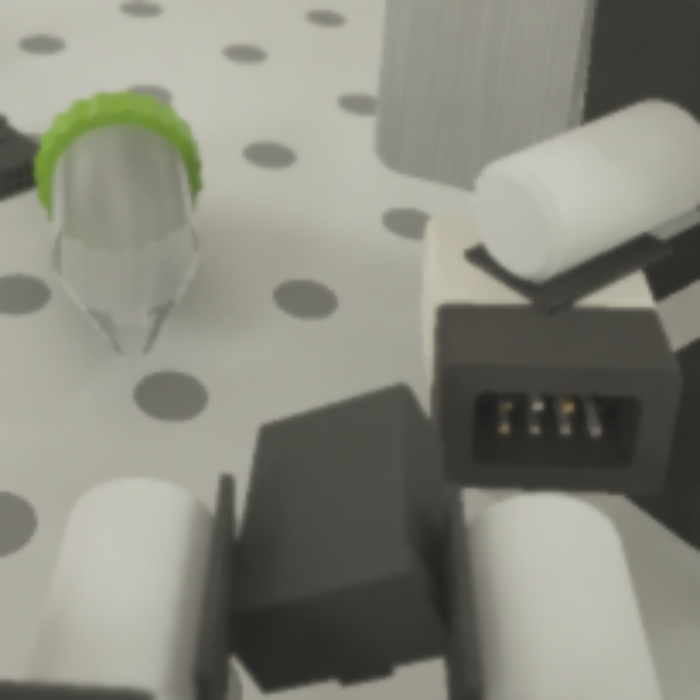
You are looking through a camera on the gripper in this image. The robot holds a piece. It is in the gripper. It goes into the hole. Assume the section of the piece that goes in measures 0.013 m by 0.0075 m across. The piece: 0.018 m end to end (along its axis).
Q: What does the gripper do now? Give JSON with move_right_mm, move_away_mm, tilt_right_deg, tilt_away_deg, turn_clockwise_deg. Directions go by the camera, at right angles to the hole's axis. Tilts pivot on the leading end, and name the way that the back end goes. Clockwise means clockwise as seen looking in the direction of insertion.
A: {"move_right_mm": 16.1, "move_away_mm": 6.1, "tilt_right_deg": 4, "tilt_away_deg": -1, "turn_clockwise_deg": 27}
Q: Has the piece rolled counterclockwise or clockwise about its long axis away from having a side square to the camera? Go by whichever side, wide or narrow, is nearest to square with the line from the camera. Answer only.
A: counterclockwise
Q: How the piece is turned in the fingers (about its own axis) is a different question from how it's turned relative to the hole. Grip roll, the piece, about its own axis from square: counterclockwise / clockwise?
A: counterclockwise
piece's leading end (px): x=350, y=435
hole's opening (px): x=554, y=431
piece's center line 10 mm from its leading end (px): x=341, y=536
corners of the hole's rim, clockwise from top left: x=475, y=391, x=643, y=396, x=631, y=470, x=469, y=463
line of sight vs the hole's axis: 42°
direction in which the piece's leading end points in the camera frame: [0.15, -0.49, 0.86]
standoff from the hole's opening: 6 mm
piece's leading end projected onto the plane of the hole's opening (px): x=350, y=388
